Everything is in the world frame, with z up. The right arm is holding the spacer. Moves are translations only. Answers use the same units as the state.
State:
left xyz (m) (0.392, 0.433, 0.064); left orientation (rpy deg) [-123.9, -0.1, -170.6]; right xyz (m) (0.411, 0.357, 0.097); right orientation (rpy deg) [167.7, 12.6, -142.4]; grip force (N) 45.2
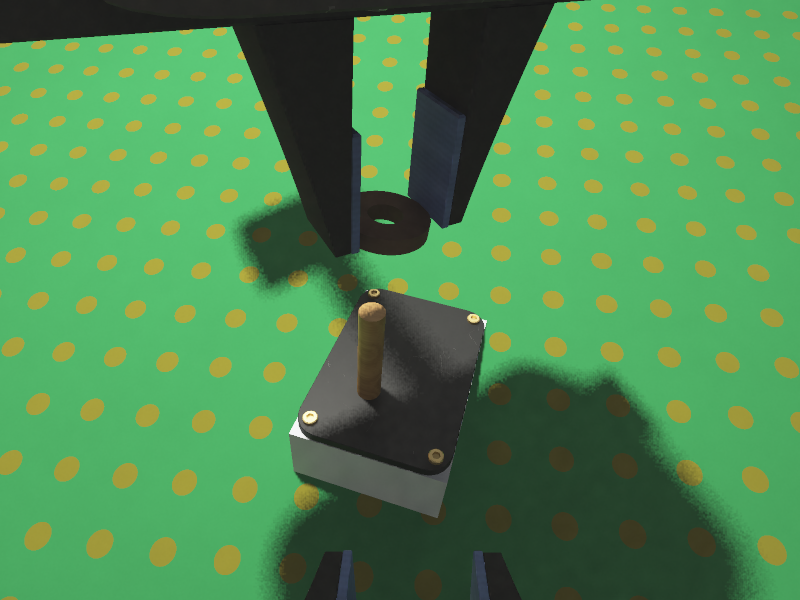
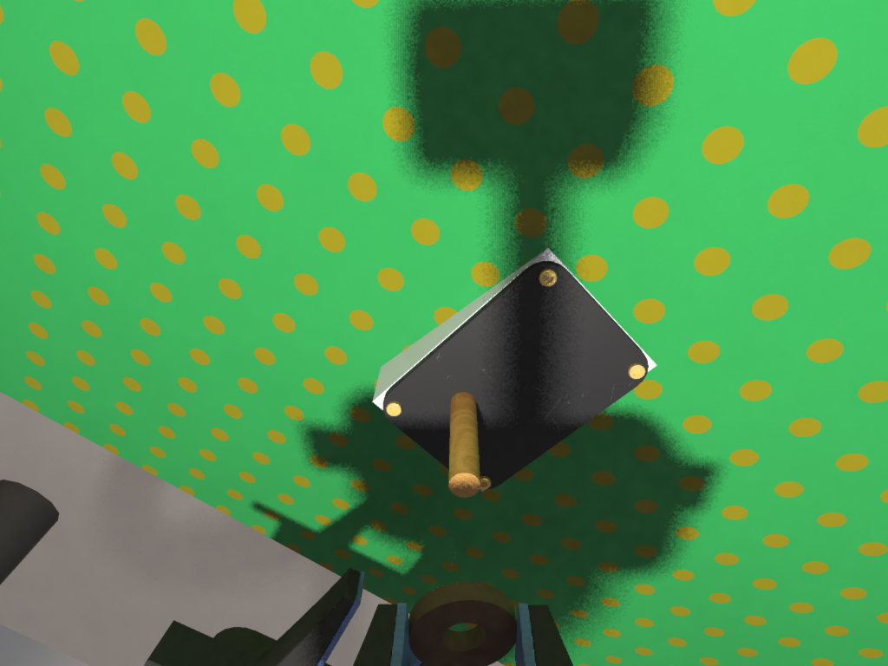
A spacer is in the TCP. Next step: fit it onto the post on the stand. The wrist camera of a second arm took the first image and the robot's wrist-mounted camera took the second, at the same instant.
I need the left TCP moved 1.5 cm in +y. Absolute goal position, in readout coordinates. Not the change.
(0.392, 0.448, 0.064)

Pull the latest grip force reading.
45.2 N
